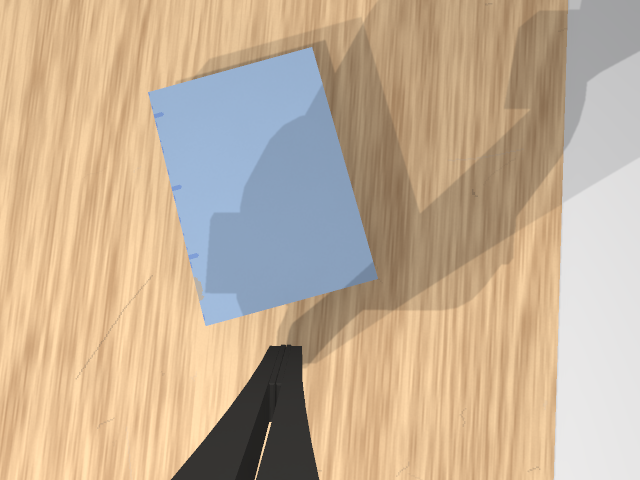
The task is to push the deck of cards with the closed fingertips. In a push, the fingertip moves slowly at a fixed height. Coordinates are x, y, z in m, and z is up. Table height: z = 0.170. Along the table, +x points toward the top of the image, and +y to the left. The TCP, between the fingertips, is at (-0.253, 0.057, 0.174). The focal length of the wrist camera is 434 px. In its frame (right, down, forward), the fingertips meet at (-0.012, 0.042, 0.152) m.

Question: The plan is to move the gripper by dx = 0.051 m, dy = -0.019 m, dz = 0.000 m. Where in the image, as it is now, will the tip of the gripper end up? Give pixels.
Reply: (339, 216)

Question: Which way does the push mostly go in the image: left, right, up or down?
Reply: up

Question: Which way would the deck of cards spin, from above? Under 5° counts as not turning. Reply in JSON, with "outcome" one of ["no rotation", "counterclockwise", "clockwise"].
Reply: {"outcome": "counterclockwise"}
